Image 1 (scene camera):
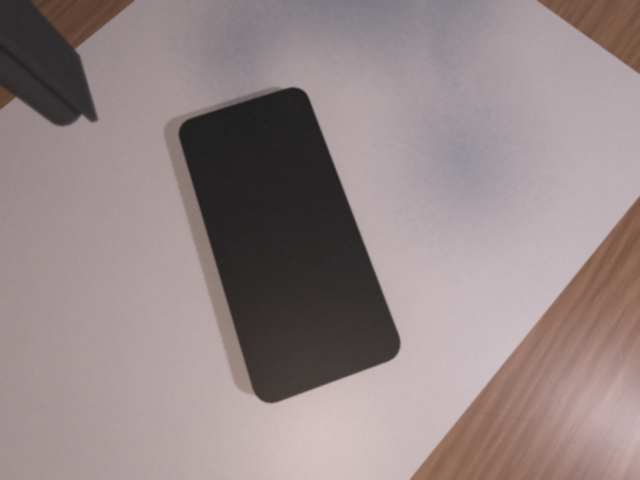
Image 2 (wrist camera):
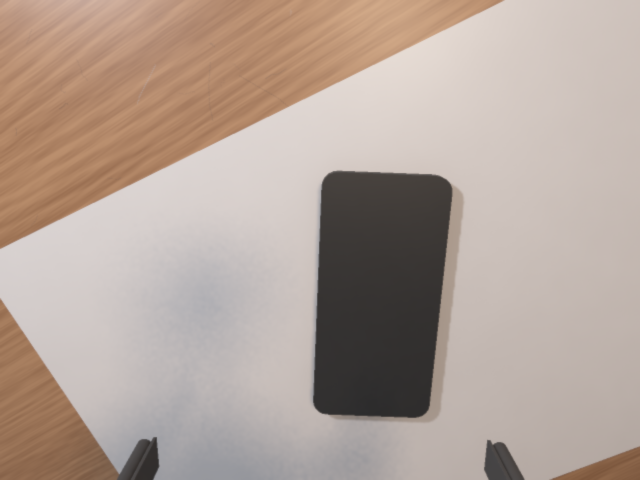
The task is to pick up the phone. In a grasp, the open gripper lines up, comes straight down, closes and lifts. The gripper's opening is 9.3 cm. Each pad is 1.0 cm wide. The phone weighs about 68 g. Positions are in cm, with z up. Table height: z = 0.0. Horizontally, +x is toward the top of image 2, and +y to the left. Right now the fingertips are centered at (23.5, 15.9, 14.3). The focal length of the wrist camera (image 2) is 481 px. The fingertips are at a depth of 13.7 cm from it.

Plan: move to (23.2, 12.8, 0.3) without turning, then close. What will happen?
It's held firmly, and lifts cleanly.
